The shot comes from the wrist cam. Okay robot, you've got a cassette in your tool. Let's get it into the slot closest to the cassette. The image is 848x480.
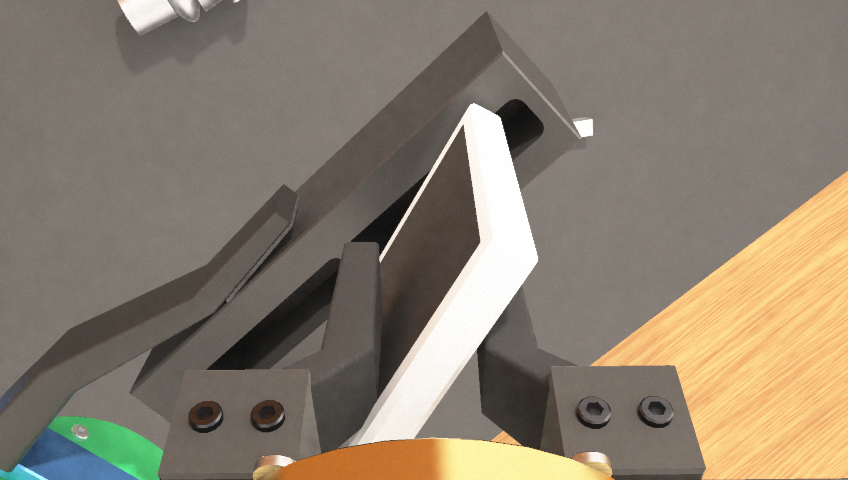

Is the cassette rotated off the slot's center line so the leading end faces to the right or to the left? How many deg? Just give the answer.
0.0 deg
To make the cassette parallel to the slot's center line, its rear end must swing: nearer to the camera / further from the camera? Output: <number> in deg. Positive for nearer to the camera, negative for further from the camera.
+1.5
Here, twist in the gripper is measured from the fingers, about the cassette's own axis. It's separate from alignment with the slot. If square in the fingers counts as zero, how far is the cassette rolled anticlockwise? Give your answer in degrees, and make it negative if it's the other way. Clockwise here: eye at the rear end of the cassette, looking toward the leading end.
-29.2
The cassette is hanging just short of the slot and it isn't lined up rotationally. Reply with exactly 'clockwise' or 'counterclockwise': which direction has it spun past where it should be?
counterclockwise
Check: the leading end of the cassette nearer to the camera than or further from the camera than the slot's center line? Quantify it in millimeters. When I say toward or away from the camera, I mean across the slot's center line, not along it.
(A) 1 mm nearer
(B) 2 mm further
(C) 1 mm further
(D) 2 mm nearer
B
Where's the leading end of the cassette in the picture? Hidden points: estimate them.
(430, 201)
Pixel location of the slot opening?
(442, 190)
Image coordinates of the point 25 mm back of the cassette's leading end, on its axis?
(432, 258)
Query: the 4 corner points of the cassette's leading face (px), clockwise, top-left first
(473, 107), (494, 118), (392, 285), (372, 275)
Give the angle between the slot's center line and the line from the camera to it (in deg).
22.6 deg
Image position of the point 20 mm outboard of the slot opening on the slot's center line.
(445, 231)
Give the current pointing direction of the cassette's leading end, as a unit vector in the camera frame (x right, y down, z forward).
[0.00, -0.47, 0.88]
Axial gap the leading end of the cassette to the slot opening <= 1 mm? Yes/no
Yes
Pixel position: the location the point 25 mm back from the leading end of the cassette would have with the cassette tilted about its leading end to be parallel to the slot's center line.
(432, 255)
